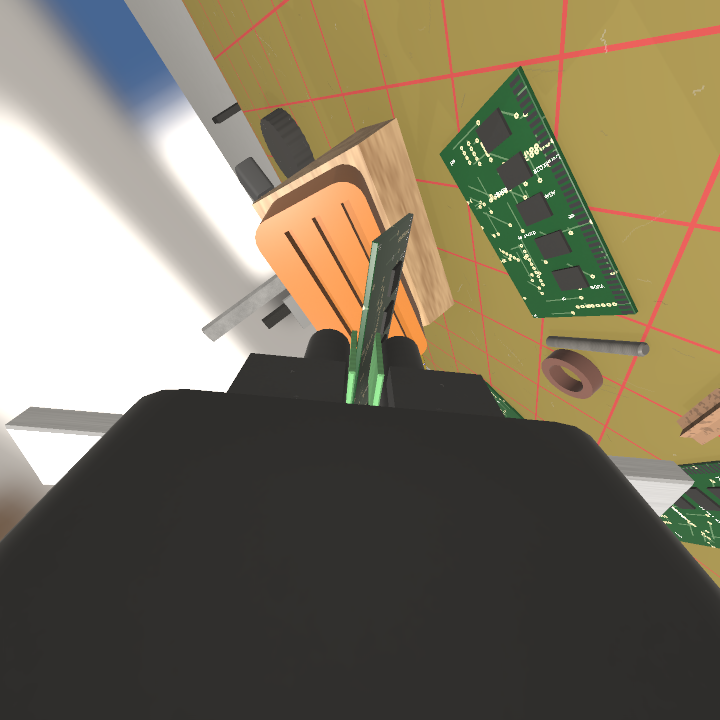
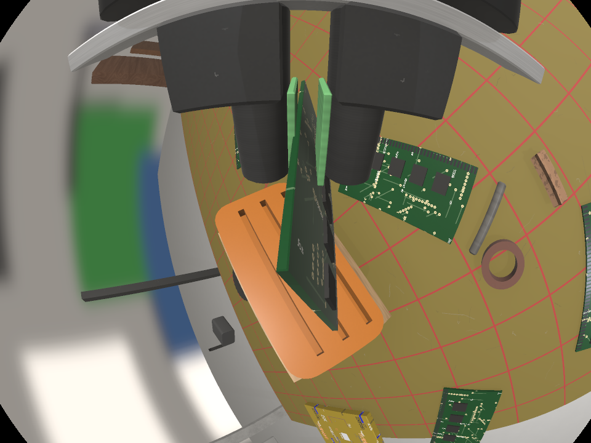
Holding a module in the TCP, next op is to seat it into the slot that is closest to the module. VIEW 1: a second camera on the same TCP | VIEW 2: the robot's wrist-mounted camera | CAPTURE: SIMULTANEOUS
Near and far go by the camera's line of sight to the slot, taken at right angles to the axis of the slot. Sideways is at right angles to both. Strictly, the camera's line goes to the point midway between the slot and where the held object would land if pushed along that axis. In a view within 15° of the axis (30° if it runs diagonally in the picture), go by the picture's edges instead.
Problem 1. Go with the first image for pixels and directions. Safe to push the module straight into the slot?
No. Swing the module's tail end 17 degrees right and 13 degrees to the far side, pivoting on its leading end. Roll it 31 degrees counterclockwise, as seen from its tail end. Then push it straight in.
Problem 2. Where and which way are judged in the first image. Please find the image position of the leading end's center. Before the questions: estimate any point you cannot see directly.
(389, 321)
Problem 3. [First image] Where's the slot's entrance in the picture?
(385, 287)
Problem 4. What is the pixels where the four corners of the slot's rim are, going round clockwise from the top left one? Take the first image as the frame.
(340, 203), (348, 199), (416, 346), (410, 348)
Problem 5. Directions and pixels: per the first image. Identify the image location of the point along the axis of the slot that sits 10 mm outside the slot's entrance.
(386, 299)
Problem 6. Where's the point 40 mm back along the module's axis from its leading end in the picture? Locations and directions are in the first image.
(357, 377)
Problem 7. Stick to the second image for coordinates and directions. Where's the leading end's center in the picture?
(331, 221)
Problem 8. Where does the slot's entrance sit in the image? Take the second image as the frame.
(322, 251)
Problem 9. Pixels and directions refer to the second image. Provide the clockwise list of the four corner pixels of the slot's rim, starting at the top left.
(280, 193), (285, 190), (372, 320), (366, 324)
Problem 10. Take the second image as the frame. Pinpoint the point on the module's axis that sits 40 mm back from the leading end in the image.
(301, 128)
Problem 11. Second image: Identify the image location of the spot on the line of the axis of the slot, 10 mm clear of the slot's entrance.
(325, 242)
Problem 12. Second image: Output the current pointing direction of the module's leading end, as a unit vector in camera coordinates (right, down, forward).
[0.29, 0.60, 0.75]
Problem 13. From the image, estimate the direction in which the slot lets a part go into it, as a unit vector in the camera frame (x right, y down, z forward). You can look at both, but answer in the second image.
[-0.05, 0.50, 0.86]
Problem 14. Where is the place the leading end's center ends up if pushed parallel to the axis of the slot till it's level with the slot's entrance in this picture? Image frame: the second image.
(321, 250)
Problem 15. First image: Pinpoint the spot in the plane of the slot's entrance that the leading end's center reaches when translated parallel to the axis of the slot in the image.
(385, 286)
